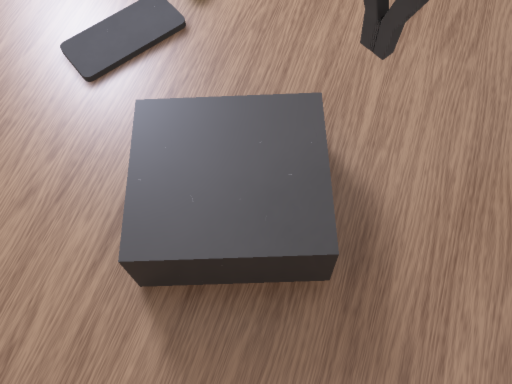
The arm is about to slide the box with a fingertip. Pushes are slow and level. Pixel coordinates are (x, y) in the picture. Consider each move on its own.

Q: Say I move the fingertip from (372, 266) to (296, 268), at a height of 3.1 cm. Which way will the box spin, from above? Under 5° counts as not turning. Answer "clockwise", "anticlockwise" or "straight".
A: clockwise

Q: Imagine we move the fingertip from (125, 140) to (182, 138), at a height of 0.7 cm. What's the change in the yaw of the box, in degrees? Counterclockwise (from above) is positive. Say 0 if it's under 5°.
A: -16
